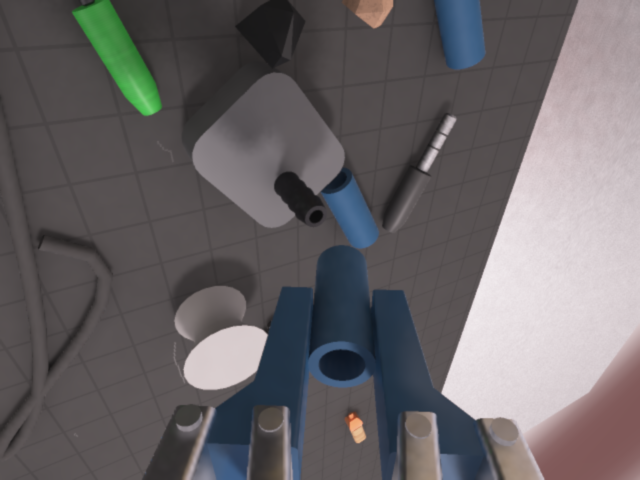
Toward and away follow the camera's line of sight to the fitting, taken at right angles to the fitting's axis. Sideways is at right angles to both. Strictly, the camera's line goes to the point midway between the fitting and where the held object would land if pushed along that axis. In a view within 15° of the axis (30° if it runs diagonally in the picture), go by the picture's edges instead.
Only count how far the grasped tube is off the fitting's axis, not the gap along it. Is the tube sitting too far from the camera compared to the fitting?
Yes
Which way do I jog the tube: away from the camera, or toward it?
toward
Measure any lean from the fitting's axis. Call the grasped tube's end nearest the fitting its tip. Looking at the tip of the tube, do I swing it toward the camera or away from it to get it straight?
Toward
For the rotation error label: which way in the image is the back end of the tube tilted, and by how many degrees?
Left, 22°
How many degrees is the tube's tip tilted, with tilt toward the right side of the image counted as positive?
22°
